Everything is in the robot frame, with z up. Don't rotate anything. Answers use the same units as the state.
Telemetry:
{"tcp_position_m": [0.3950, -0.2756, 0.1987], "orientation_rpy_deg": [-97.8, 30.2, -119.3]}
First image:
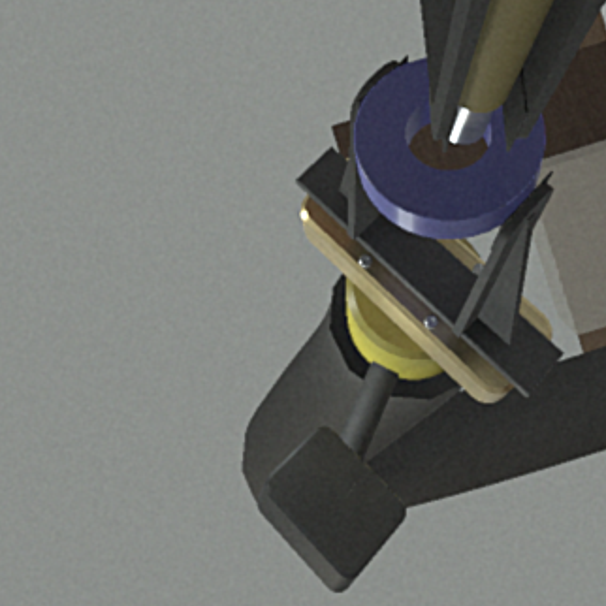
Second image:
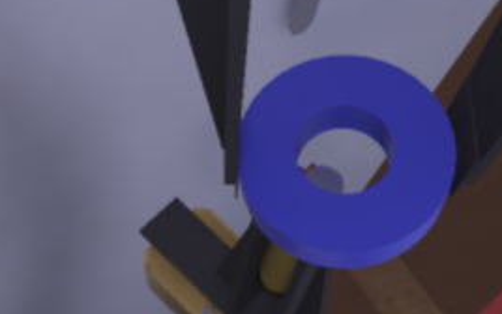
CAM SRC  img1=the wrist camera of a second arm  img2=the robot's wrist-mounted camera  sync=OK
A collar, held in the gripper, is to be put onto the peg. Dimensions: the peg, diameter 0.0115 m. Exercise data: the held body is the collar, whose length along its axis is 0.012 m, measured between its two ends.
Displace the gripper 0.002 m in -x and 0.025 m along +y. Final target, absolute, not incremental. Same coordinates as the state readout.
[0.3930, -0.2506, 0.1987]

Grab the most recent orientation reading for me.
[-97.8, 30.2, -119.3]
